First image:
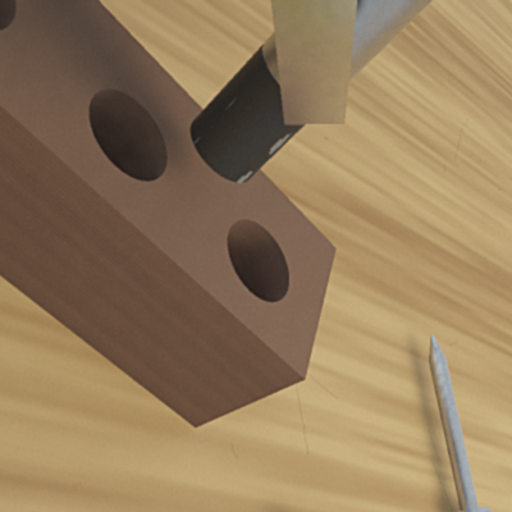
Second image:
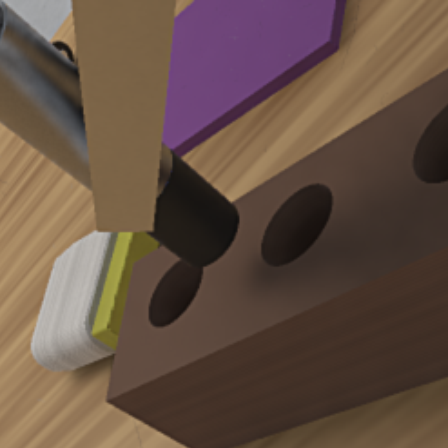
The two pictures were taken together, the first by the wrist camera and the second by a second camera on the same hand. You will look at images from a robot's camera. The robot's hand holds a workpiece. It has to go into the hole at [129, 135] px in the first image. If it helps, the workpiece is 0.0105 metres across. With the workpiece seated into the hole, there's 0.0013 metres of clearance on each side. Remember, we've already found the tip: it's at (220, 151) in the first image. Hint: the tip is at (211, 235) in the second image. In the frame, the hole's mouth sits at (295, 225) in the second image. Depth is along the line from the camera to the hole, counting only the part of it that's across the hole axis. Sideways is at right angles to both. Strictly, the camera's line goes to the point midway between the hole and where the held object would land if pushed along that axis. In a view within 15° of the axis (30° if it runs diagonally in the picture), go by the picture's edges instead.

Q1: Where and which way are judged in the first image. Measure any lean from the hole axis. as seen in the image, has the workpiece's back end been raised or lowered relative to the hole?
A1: it's been raised.
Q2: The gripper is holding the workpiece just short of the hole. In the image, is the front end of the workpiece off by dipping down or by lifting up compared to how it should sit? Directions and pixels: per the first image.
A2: down
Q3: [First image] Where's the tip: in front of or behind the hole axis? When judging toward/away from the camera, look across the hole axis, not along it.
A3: Behind
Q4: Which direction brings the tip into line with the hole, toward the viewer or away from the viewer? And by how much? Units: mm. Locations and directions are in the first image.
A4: 4.8 mm toward
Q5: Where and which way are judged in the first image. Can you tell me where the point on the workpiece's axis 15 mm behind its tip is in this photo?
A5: (293, 76)
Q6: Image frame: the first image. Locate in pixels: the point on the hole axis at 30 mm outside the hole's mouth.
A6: (295, 7)
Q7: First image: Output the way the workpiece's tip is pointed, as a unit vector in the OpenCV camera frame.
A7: [-0.66, 0.43, 0.61]
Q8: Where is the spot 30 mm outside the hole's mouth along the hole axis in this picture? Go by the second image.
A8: (140, 94)
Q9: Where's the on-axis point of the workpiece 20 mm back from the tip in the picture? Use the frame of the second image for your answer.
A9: (119, 160)
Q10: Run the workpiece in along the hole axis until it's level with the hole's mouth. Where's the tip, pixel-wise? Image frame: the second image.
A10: (245, 261)
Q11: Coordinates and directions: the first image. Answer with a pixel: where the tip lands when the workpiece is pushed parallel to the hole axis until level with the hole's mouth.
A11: (184, 176)
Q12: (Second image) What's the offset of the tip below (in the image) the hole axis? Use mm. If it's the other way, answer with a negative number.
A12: 8.3
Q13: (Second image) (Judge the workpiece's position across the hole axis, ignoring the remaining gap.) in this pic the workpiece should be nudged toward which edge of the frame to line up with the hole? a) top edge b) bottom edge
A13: a
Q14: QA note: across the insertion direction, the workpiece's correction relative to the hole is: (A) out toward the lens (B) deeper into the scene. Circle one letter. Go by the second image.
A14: A
